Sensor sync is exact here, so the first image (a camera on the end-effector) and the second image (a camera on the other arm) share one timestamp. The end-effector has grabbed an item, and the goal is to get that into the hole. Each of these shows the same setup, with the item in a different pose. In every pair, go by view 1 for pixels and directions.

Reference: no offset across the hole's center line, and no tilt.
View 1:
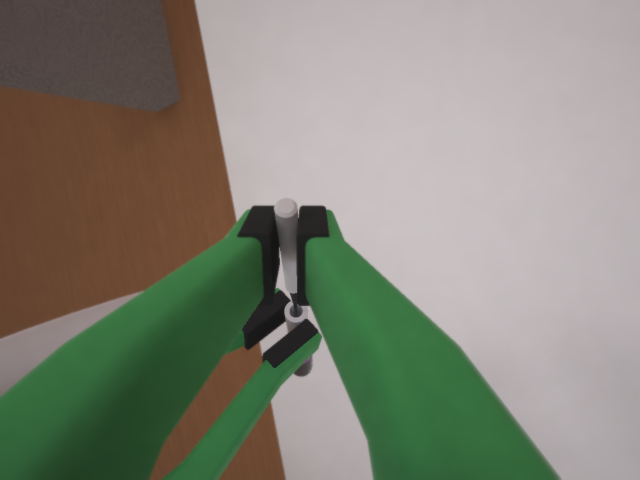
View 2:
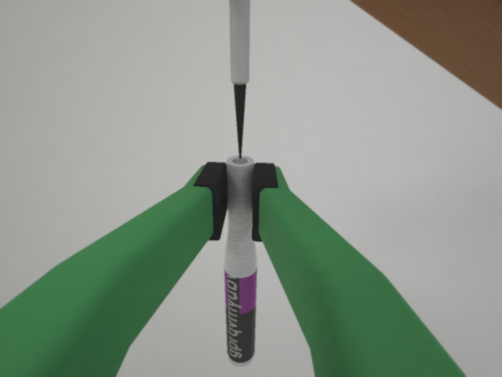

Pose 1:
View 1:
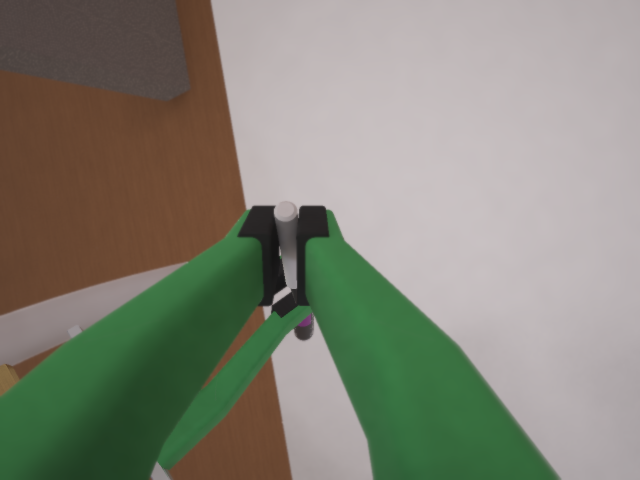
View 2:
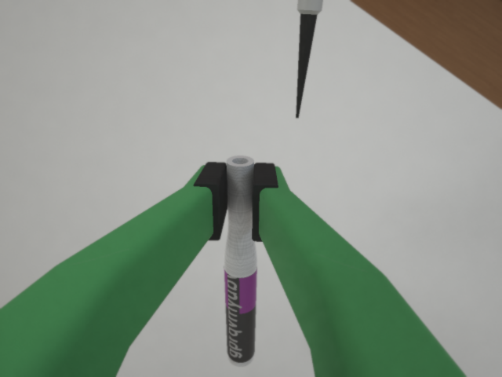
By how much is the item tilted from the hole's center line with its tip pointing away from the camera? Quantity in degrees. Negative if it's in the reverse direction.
2
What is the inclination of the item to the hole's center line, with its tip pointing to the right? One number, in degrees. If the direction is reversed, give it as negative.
0
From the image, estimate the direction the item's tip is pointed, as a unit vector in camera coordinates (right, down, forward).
[-0.02, 0.44, 0.90]
